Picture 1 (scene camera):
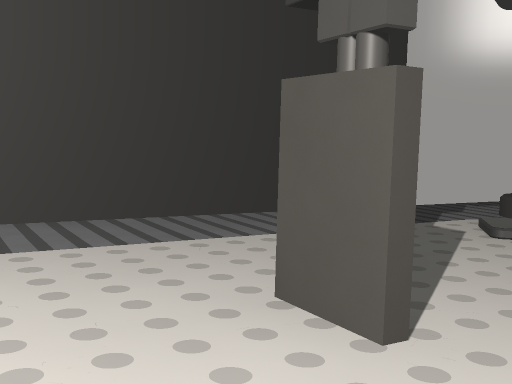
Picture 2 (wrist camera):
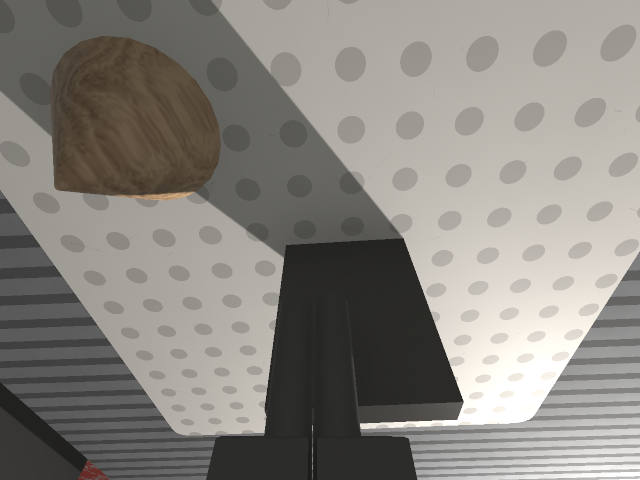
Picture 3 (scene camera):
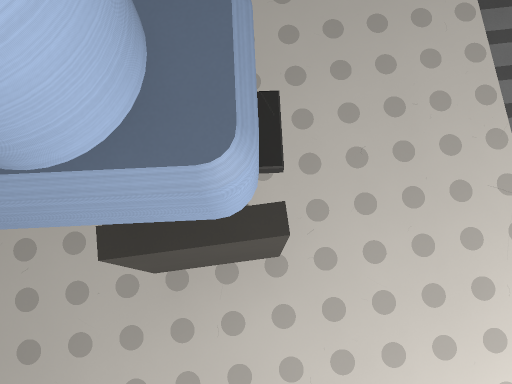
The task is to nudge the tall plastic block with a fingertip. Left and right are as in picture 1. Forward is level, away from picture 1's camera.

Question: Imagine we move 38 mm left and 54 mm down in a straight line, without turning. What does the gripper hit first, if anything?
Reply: The tall plastic block
